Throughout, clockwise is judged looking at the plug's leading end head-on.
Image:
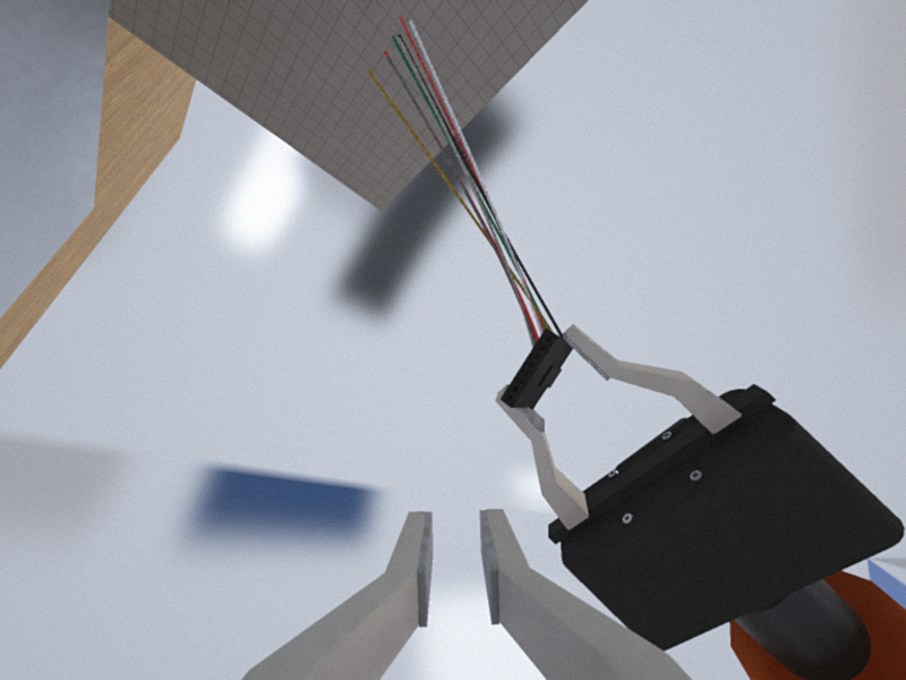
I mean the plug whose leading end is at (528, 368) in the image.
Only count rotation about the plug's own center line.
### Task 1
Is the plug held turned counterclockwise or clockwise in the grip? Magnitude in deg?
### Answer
counterclockwise, 16°
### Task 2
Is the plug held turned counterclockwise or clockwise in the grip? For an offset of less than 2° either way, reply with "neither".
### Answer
counterclockwise
